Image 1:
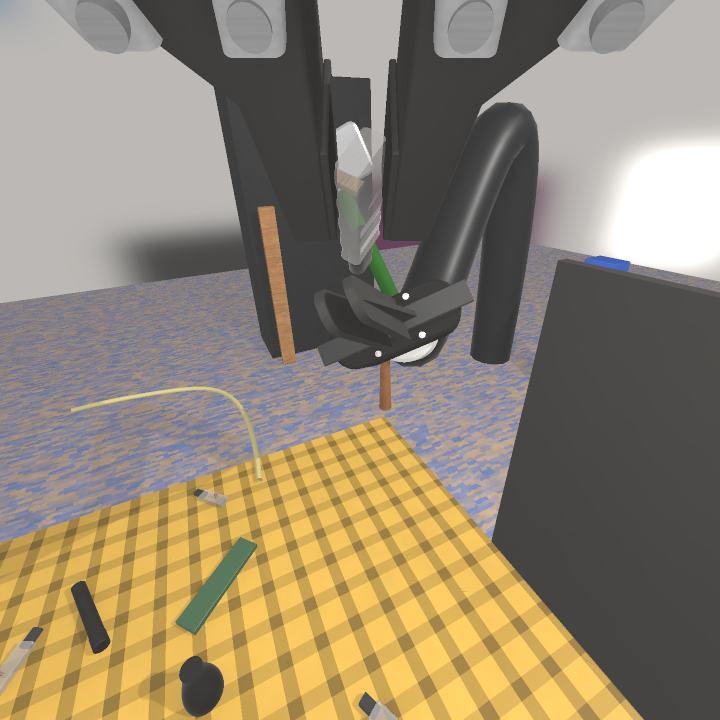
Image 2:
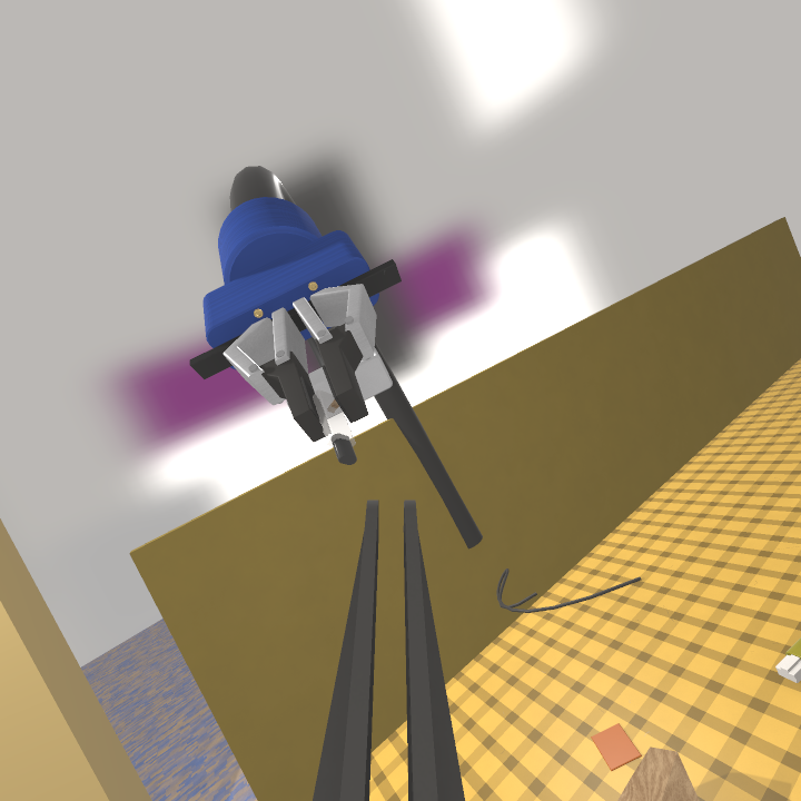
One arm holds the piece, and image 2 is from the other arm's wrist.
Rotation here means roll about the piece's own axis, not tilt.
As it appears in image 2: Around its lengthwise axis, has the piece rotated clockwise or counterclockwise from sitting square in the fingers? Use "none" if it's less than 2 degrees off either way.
Counterclockwise
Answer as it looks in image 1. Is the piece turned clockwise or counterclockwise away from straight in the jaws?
Clockwise
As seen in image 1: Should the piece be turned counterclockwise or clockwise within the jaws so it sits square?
Counterclockwise
